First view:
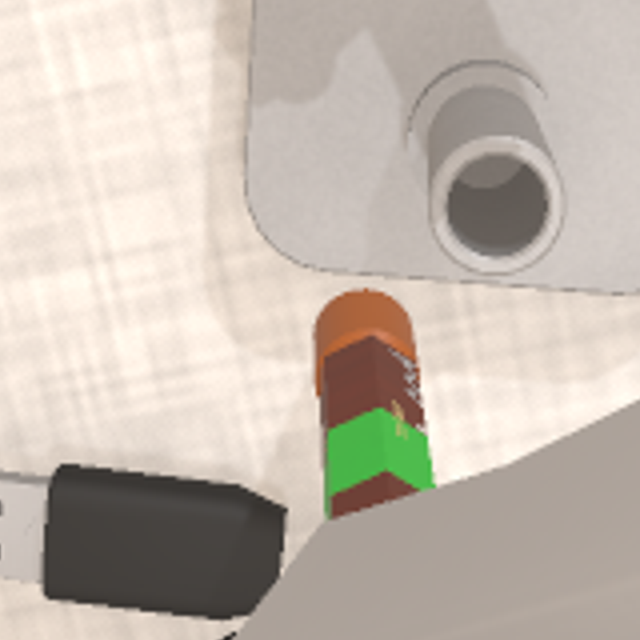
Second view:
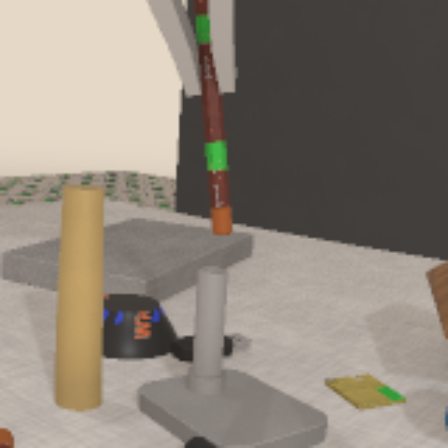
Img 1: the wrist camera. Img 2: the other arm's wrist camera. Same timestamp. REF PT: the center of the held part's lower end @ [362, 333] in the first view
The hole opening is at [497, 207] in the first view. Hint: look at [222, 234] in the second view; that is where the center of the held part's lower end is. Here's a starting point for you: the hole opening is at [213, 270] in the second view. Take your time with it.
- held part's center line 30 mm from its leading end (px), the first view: [377, 478]
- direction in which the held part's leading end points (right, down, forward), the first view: [-0.02, -0.50, 0.87]
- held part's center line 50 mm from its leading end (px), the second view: [213, 112]
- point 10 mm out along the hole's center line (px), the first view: [500, 226]
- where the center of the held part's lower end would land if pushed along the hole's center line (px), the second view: [220, 263]
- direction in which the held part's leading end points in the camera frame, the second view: [0.08, 1.00, -0.04]
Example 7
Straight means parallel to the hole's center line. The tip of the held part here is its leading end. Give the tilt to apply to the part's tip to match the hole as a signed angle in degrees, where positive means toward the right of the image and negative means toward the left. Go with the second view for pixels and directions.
-7.9°
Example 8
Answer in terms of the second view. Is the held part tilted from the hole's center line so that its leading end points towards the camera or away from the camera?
towards
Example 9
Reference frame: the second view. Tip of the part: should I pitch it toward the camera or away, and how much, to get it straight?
Away, 3.8°
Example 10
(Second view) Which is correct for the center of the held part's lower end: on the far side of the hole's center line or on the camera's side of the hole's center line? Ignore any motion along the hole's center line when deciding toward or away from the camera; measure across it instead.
far side
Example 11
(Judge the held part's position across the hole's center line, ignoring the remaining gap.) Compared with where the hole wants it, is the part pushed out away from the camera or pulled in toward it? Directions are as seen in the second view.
Pushed out
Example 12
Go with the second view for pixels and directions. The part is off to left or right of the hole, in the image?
Right
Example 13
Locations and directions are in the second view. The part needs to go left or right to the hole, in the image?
Left
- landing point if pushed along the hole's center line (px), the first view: [366, 305]
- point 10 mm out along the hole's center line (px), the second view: [214, 245]
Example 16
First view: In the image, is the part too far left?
Yes
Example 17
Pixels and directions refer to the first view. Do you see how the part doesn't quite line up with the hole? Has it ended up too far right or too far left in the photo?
It's ended up too far left.
